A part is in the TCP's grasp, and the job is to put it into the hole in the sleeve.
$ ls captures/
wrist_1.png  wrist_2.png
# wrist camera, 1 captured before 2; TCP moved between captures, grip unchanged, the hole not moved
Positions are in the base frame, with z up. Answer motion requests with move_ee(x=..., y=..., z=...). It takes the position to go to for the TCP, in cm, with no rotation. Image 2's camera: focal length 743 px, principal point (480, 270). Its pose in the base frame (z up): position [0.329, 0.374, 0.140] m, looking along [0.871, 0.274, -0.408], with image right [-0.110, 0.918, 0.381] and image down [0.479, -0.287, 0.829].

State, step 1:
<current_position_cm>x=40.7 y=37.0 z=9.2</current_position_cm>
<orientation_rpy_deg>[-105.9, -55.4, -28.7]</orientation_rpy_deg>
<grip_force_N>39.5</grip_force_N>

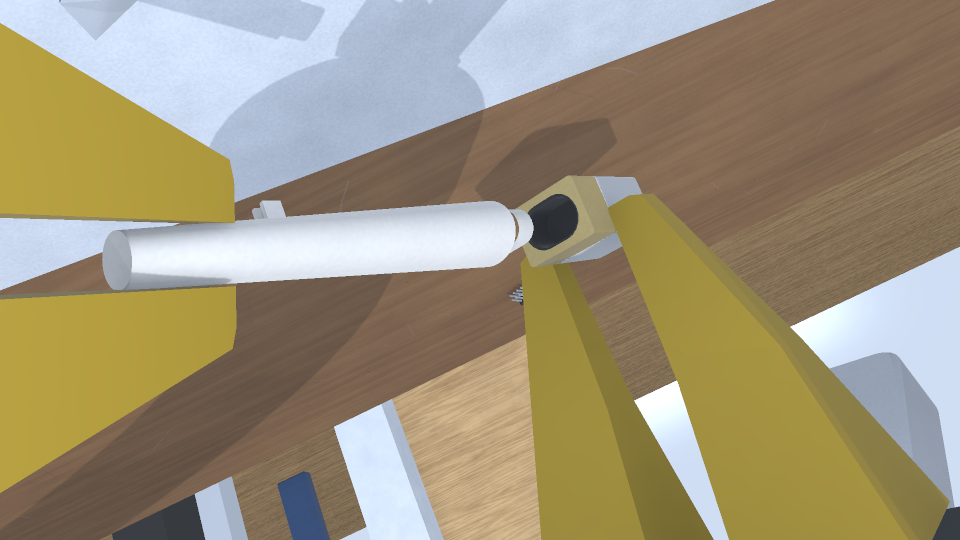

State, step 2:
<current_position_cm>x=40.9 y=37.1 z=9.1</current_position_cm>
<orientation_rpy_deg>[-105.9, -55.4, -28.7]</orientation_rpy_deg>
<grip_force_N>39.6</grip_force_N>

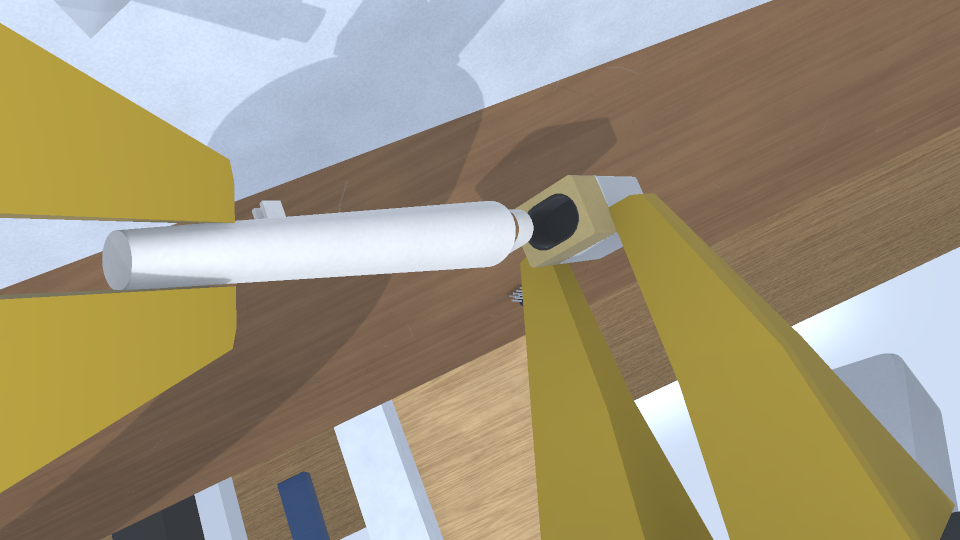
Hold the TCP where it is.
move_ee(x=40.9, y=37.1, z=9.1)
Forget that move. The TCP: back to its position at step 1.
move_ee(x=40.7, y=37.0, z=9.2)
